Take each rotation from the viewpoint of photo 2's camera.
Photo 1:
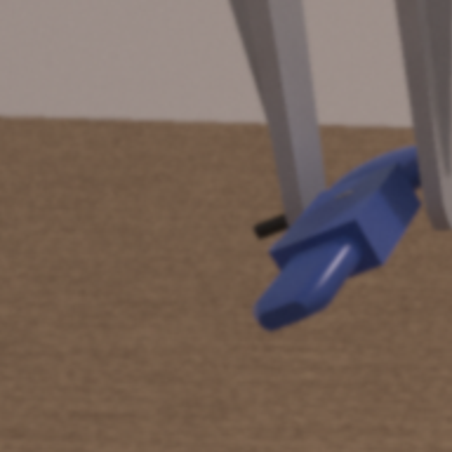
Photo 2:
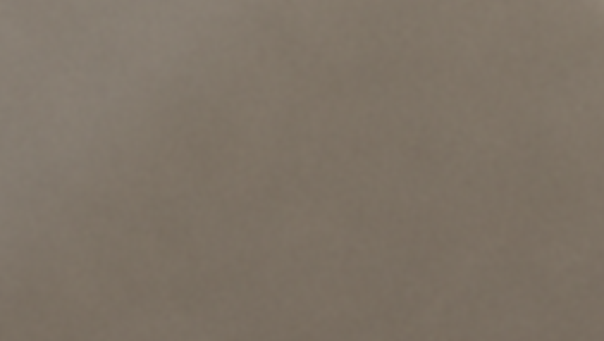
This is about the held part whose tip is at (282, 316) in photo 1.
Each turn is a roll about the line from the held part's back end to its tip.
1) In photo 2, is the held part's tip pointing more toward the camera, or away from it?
Away

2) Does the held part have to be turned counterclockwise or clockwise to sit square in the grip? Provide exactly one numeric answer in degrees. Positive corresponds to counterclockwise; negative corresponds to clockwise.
17.3
